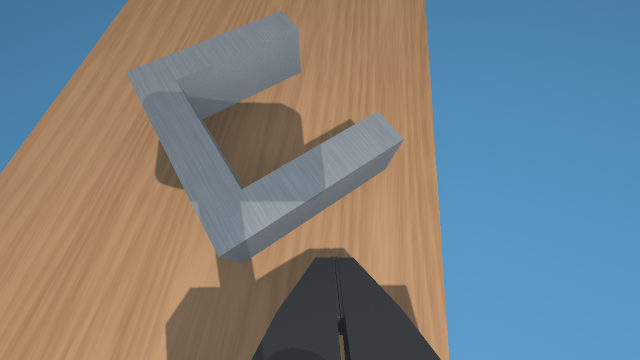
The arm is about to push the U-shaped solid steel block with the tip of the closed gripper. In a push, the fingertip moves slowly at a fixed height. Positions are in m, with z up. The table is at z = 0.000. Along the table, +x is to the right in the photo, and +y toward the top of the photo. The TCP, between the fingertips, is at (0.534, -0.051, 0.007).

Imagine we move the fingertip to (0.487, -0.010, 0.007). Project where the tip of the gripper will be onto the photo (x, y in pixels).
(248, 186)

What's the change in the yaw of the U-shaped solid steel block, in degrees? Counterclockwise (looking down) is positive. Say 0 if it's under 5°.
-13
